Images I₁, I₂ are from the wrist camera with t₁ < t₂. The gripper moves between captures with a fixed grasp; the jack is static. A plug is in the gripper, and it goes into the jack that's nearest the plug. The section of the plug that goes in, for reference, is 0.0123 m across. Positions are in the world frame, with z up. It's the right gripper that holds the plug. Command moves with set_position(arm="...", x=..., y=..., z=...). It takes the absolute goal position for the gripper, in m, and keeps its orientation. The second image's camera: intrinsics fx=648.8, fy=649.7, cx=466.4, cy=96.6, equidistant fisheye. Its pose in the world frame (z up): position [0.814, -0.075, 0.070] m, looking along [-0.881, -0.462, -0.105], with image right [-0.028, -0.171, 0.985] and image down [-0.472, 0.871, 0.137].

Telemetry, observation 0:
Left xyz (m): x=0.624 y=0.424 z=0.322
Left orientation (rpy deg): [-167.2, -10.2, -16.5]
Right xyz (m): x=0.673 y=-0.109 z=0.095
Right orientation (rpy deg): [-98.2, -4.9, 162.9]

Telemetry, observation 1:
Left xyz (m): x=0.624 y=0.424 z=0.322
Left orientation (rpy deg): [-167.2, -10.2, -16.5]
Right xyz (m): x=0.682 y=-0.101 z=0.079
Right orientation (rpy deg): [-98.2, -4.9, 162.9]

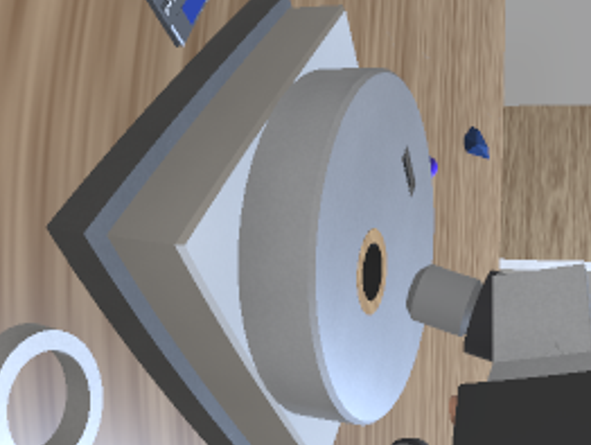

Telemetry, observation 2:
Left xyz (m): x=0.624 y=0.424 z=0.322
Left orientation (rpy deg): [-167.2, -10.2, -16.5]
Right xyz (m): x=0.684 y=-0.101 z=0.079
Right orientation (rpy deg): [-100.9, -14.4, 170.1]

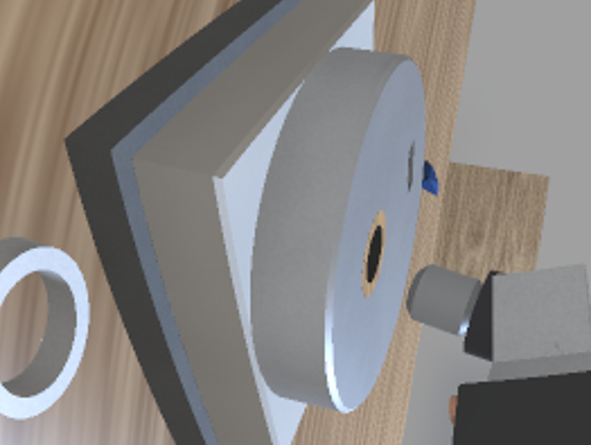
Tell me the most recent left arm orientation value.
[-167.2, -10.2, -16.5]
